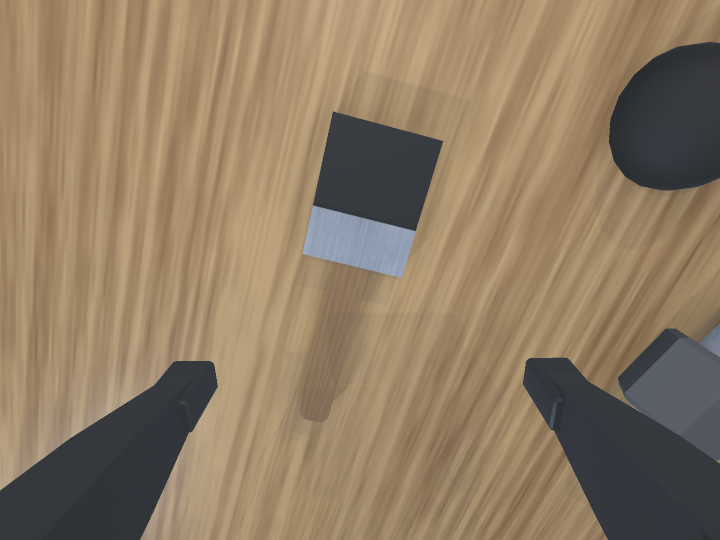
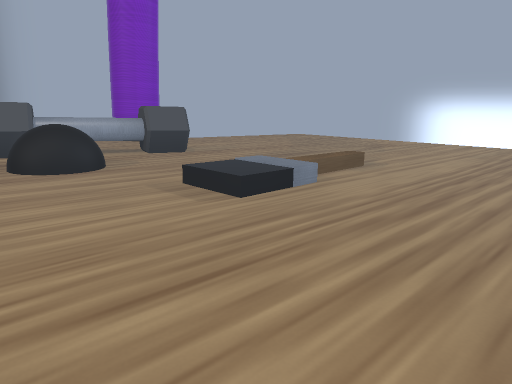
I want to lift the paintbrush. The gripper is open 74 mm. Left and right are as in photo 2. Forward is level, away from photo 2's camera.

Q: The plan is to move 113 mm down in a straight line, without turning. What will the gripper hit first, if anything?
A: Nothing
